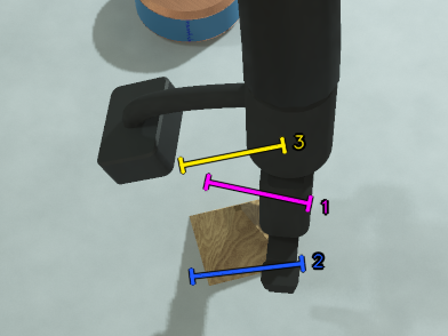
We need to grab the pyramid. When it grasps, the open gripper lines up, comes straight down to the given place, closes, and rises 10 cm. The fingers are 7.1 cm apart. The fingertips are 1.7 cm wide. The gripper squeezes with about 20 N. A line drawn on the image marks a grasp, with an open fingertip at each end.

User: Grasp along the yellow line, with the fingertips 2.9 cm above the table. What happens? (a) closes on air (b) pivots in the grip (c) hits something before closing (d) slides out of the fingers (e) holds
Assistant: a
